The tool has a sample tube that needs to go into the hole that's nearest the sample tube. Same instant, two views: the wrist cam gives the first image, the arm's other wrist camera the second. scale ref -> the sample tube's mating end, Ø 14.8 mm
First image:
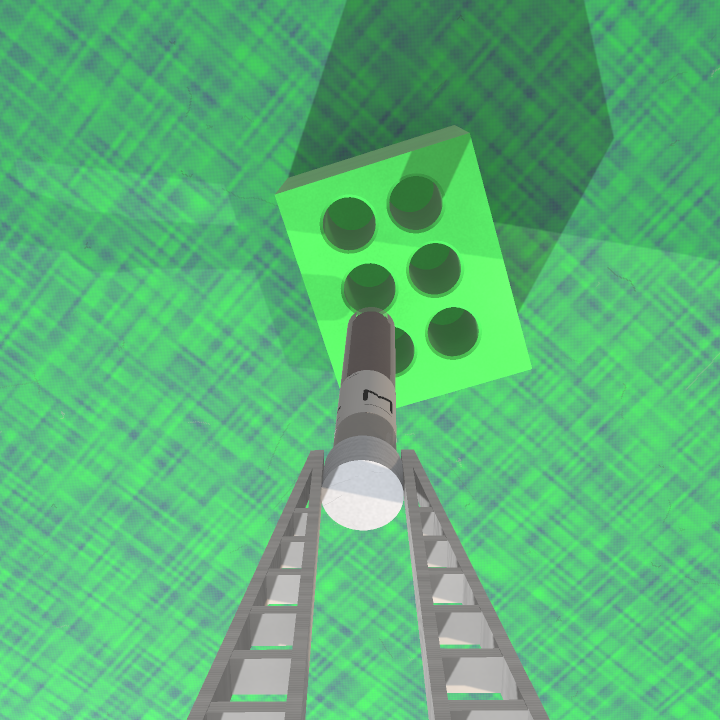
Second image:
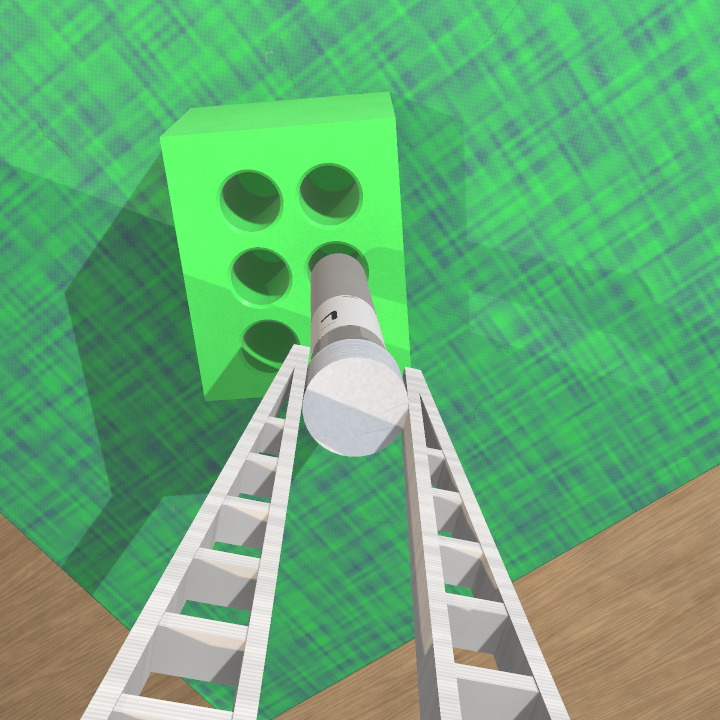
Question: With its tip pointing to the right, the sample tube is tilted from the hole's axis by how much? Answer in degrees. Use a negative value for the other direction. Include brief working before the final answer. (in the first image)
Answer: Tip at [371, 328]
50 mm back along its center line: [367, 401]
If it were straight, that would be at [372, 380]
The difference has a component of 5.0 px to the left
At about 3.88 px/mm, that's 5.0 / 3.88 = 1.3 mm
Its rear end leans asin(1.3 / 50) = 1° that way, so its tip points to the right
=> 1
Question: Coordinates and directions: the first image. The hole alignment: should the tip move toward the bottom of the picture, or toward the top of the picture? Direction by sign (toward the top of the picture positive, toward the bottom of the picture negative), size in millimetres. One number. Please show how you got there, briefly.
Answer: Tip at [371, 328], hole at [369, 289]
Gap along the axis ≈ 24.8 mm
Pushed straight in, it lands at [370, 308]
Its miss has a component of 19.0 px toward the bottom of the picture
Scale that way ≈ 2.9 px/mm
Offset = 19.0 / 2.9 = 6.6 mm
=> 6.6
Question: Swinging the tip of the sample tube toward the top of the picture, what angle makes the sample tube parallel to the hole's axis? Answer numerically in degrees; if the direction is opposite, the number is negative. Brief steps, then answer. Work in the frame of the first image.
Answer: Tip at [371, 328]
50 mm back along its center line: [367, 401]
If it were straight, that would be at [372, 380]
The difference has a component of 21.8 px toward the bottom of the picture
At about 3.66 px/mm, that's 21.8 / 3.66 = 6.0 mm
Its rear end leans asin(6.0 / 50) = 7° that way, so its tip points toward the top of the picture
=> -7
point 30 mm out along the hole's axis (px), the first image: [370, 311]
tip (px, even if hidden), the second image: [338, 279]
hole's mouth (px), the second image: [336, 272]
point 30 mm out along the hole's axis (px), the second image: [334, 309]
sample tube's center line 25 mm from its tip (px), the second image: [341, 303]
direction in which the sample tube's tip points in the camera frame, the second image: [-0.05, -0.32, 0.95]
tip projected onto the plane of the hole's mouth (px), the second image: [339, 251]
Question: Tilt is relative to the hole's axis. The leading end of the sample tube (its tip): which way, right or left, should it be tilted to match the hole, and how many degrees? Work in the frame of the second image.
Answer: Right, 2°
